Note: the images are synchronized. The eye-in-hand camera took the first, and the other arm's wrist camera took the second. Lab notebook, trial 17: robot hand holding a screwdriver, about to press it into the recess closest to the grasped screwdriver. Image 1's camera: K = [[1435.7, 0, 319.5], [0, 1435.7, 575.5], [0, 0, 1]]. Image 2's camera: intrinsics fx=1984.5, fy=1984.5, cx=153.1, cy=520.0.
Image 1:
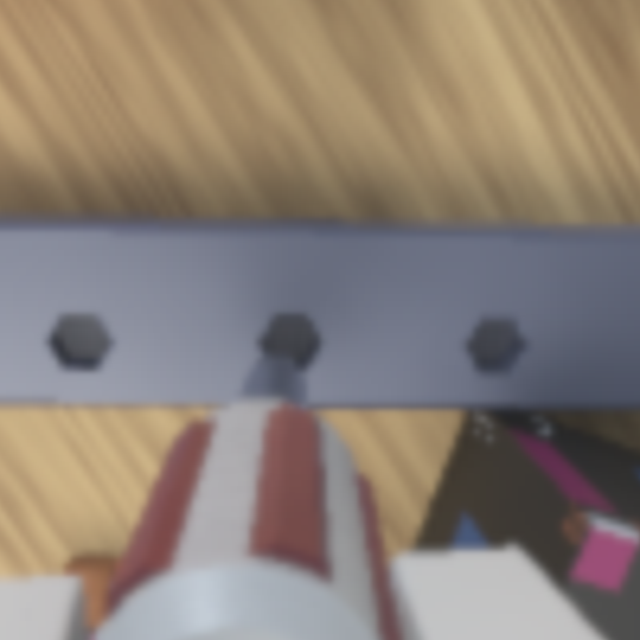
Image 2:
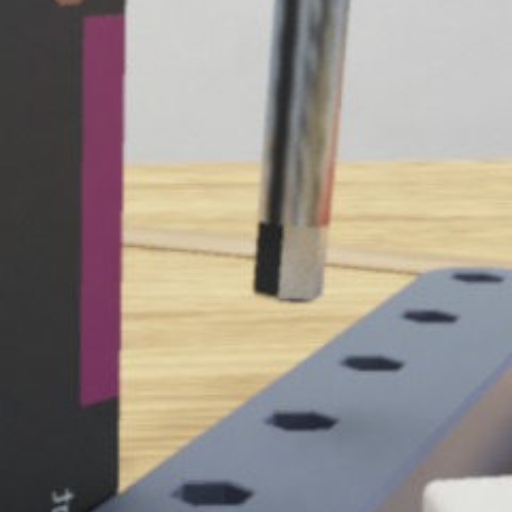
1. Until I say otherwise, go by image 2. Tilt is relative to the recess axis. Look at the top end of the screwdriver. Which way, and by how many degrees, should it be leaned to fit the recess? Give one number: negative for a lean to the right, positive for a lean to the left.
+2°
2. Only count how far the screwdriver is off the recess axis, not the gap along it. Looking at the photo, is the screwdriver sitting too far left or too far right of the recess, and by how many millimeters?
Too far left, 2.4 mm
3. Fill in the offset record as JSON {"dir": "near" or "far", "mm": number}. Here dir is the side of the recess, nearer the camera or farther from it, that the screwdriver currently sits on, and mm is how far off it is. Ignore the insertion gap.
{"dir": "far", "mm": 4.0}
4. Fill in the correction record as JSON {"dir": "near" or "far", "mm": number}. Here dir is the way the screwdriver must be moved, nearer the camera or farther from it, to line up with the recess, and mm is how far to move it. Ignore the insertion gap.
{"dir": "near", "mm": 4.0}
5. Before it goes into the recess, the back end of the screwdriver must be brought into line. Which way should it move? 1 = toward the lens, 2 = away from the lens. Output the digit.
1
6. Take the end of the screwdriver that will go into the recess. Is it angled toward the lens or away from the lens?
Toward the lens
